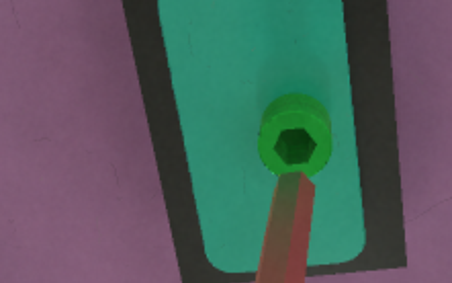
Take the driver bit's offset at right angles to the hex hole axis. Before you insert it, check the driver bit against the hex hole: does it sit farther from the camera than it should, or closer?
Farther
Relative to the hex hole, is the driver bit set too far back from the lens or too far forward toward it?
Too far back from the lens, 4 mm.
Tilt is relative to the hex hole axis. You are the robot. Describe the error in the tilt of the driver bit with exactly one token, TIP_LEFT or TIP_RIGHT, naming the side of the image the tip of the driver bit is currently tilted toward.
TIP_RIGHT
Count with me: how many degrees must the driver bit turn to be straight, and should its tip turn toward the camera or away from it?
2 degrees, away from the camera.
